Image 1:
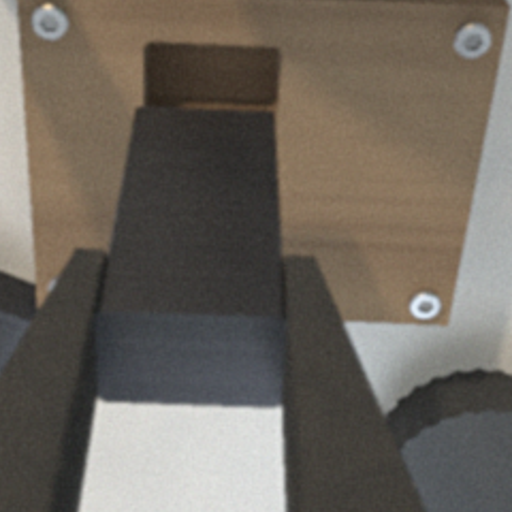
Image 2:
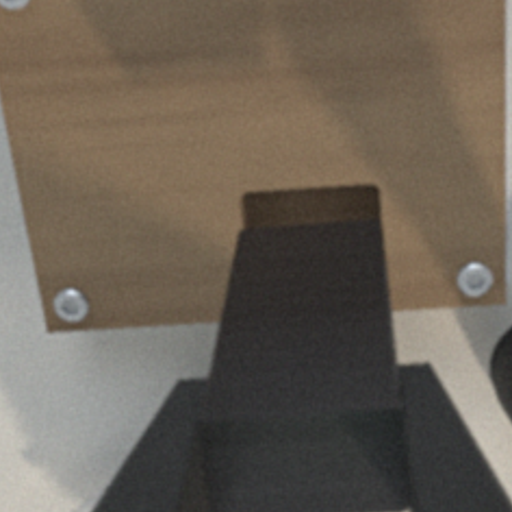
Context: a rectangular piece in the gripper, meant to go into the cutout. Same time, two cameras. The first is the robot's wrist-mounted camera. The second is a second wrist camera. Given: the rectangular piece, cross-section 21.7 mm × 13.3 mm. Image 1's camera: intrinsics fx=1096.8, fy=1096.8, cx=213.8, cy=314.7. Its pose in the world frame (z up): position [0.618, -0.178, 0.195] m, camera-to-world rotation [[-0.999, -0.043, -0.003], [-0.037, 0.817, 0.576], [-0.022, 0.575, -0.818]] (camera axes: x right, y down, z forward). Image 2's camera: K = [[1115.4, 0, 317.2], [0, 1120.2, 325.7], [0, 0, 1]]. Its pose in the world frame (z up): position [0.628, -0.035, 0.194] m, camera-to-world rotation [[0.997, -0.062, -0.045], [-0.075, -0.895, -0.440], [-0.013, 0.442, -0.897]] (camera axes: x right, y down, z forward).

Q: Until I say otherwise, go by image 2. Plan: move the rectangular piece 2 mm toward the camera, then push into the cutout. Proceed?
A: Not yet. That move goes the wrong way. Move the rectangular piece 2 mm away from the camera. Then guide it straight in.
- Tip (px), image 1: [204, 147]
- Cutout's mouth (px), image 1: [211, 86]
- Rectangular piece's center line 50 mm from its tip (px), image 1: [191, 336]
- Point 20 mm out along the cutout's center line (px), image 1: [208, 138]
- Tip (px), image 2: [313, 264]
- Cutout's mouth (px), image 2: [312, 230]
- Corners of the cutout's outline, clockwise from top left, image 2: [238, 192], [380, 182], [384, 267], [247, 276]
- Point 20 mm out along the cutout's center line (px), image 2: [310, 278]
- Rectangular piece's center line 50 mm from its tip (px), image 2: [306, 443]
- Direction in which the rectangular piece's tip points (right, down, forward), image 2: [0.01, -0.44, 0.90]
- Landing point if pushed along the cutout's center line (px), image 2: [315, 219]
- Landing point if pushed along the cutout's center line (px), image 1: [207, 96]
